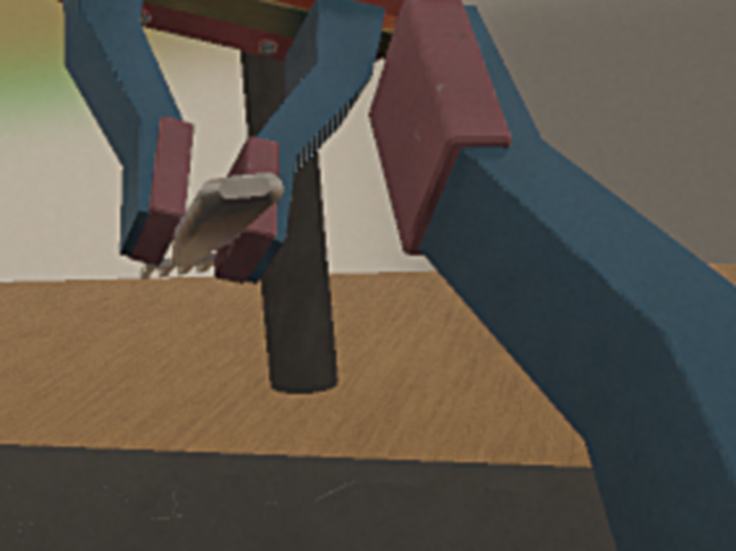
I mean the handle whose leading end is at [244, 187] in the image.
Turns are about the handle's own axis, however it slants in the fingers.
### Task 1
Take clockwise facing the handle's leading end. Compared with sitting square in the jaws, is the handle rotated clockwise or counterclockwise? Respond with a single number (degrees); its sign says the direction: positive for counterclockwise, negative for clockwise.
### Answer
+18
